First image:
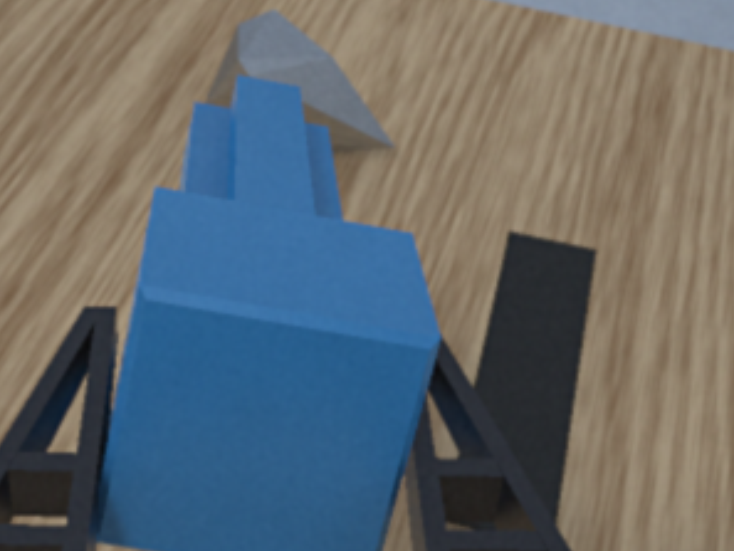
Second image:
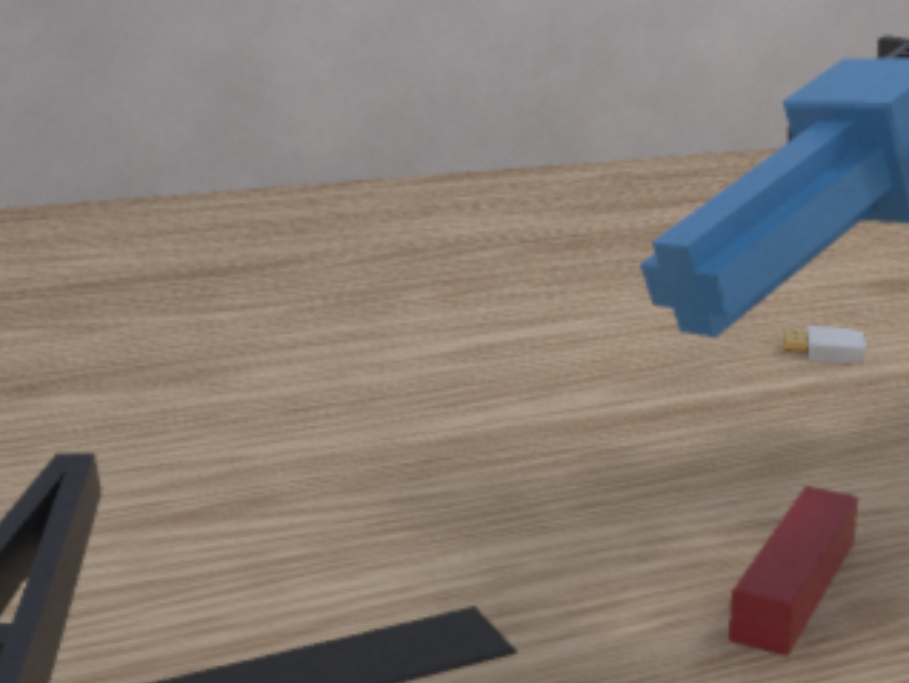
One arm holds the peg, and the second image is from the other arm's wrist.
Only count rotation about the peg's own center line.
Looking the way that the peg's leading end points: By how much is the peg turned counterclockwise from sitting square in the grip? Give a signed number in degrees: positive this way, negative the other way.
-10.0
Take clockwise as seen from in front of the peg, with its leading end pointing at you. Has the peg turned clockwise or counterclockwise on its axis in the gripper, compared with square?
counterclockwise
